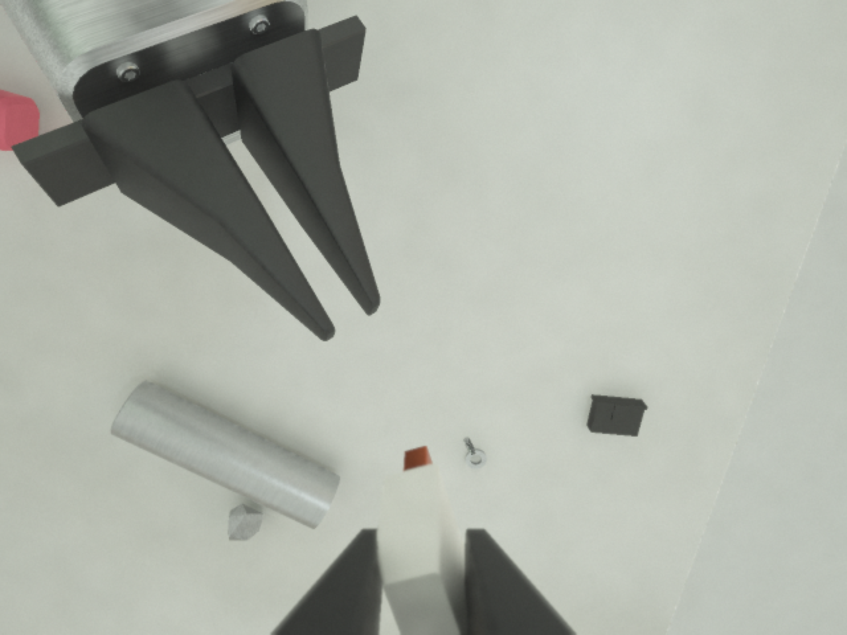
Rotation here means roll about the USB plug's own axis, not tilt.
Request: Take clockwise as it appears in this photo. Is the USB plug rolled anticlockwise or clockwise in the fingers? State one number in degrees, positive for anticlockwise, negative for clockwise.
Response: 17

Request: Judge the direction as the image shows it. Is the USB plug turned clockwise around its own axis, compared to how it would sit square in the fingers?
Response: no

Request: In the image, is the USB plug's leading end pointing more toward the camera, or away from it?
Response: away
